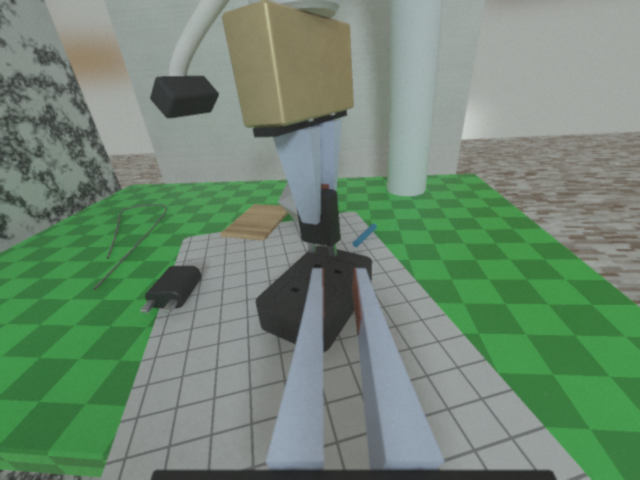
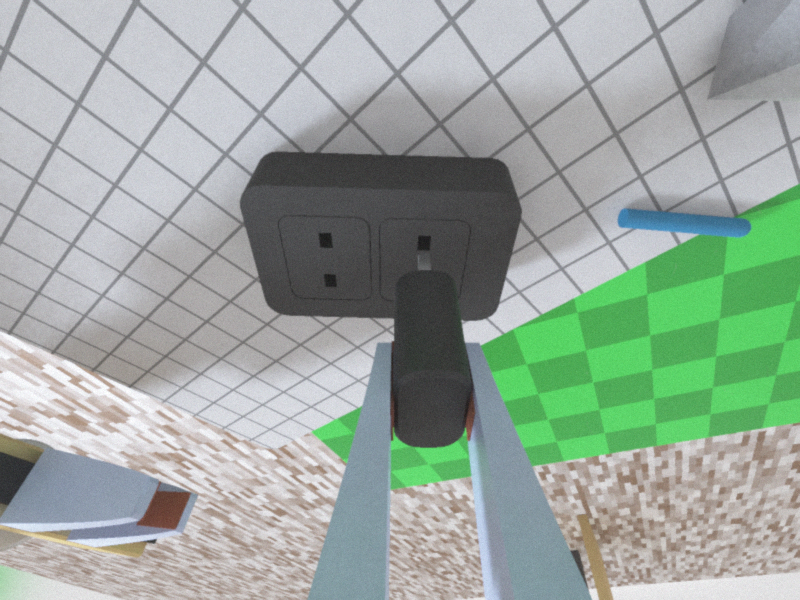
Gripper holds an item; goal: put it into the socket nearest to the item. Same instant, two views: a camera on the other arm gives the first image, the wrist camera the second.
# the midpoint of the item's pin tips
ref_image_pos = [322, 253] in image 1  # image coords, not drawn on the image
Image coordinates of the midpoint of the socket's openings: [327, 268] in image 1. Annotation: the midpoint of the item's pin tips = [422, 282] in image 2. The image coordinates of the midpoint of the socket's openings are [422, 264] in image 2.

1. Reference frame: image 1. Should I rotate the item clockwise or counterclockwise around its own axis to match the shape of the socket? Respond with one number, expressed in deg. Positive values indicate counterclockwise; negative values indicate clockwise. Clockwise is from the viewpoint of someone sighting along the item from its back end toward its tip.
-1

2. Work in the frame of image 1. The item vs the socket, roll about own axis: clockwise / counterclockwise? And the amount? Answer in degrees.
1 degree counterclockwise

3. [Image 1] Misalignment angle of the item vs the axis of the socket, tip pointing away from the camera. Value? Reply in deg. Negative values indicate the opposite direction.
-3

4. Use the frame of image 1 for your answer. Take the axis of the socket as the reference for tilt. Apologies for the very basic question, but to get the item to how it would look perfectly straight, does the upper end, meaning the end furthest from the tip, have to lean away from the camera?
No

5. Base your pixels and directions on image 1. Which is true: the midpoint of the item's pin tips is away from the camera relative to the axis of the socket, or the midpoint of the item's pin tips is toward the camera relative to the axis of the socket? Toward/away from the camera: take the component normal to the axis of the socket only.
Away

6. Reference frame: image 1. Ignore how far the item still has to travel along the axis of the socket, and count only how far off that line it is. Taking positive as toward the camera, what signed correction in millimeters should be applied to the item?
+1.8 mm

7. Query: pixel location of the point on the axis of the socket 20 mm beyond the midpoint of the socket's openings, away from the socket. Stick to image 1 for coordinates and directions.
[326, 251]

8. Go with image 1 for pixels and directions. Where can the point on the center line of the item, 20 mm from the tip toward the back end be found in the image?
[320, 234]

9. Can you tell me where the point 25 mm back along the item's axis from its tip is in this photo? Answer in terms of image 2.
[425, 327]

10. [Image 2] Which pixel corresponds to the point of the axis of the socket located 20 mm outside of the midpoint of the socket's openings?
[423, 296]

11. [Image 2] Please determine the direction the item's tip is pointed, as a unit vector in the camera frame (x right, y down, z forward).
[0.00, -0.66, 0.76]

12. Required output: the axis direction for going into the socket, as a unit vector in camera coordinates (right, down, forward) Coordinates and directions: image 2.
[0.02, -0.70, 0.71]

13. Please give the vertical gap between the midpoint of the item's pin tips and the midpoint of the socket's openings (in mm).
16.6

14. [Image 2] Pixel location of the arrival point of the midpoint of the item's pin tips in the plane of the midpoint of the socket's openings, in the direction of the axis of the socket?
[421, 256]

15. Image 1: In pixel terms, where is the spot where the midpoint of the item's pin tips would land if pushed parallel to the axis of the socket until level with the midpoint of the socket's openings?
[323, 268]
